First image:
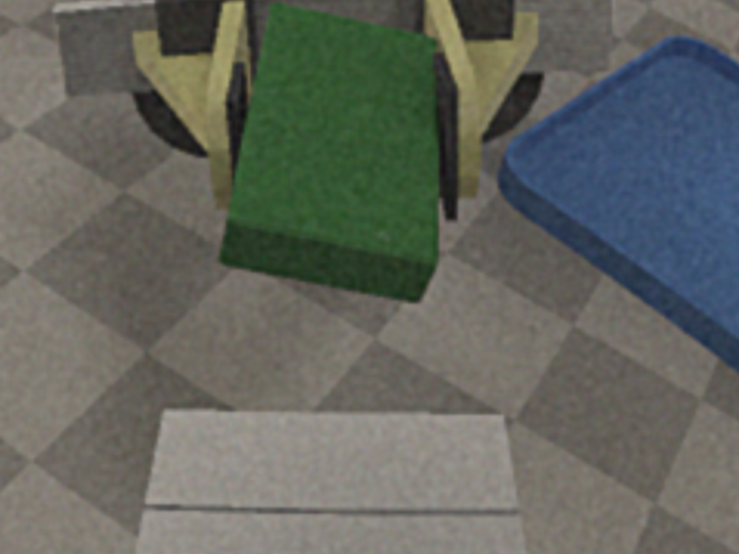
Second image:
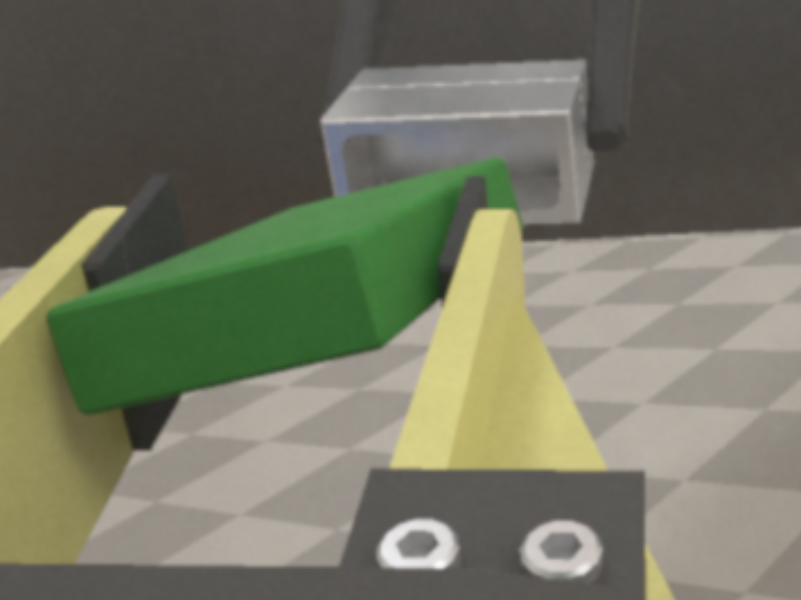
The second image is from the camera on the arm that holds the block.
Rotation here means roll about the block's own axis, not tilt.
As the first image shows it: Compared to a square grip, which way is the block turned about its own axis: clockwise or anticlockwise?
Clockwise
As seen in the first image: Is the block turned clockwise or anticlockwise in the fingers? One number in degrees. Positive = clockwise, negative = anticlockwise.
15
